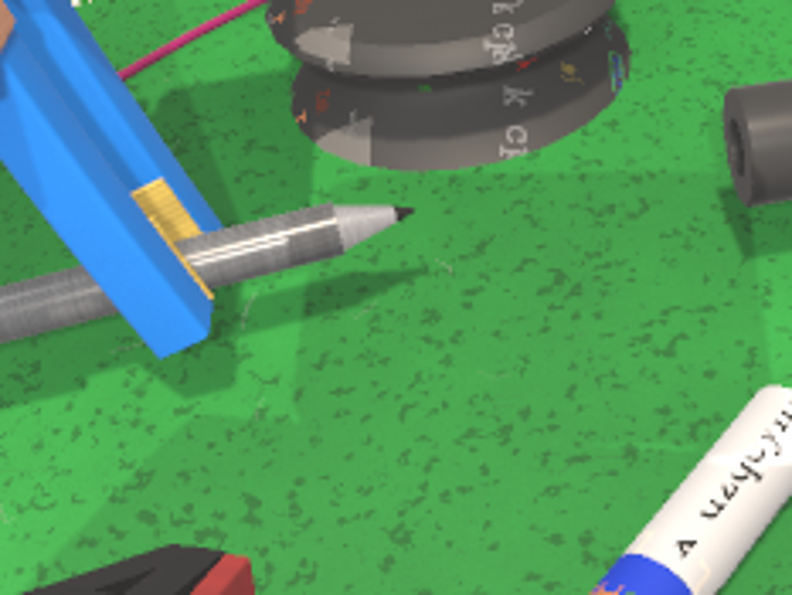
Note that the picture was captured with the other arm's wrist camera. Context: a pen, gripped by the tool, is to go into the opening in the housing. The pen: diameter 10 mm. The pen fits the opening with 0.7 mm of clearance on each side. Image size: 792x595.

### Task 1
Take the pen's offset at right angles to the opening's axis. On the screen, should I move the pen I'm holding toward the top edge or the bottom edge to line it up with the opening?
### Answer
top
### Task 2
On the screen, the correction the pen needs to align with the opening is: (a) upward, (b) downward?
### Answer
(a) upward
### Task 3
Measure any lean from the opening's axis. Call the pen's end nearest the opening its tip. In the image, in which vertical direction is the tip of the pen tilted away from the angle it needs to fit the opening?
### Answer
Up
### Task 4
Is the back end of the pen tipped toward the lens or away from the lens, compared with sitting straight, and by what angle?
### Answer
Toward the lens, 7.0°
